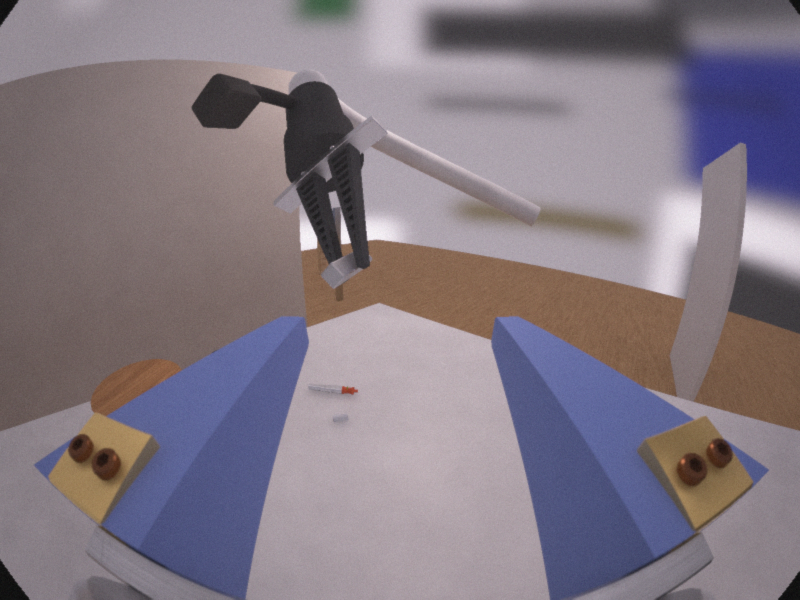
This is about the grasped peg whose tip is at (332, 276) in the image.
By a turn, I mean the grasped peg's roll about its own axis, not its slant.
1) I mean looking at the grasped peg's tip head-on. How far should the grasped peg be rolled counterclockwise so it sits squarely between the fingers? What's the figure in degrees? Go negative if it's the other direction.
-12
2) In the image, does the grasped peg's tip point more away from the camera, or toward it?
toward
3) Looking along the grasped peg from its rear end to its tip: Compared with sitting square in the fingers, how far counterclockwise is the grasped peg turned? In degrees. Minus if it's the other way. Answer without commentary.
-12
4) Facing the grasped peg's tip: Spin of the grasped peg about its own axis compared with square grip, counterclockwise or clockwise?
counterclockwise
